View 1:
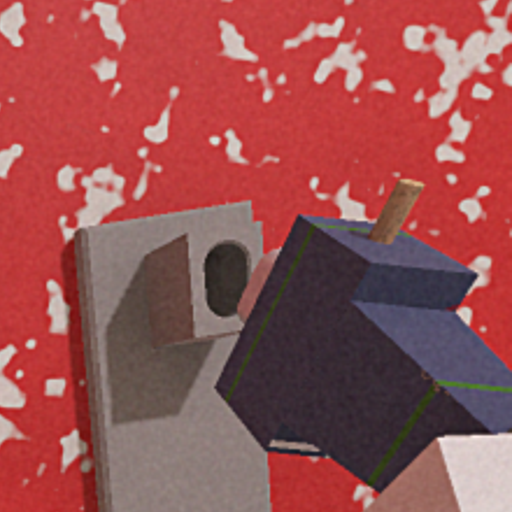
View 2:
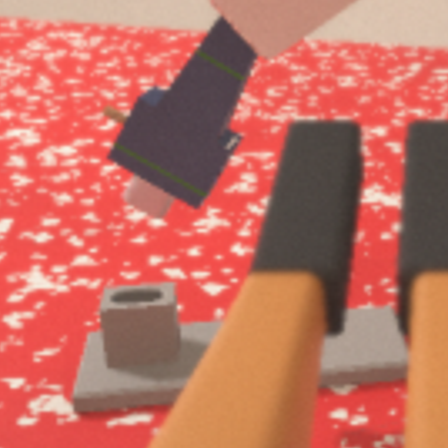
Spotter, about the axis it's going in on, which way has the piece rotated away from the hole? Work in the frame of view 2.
Clockwise
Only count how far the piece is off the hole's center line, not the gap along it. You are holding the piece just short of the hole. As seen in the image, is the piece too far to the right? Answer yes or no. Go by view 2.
Yes
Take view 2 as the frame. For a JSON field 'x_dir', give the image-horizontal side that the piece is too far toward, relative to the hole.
right
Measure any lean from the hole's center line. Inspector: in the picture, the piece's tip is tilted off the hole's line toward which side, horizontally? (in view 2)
Left
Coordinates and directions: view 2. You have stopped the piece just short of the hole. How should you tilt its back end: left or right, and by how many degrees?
Left, 29°
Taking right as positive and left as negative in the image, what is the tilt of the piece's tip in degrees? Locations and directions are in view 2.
-29°
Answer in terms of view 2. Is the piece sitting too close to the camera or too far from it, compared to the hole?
Too close
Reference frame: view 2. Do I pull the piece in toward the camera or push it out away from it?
Push it out away from the camera, 10 mm.
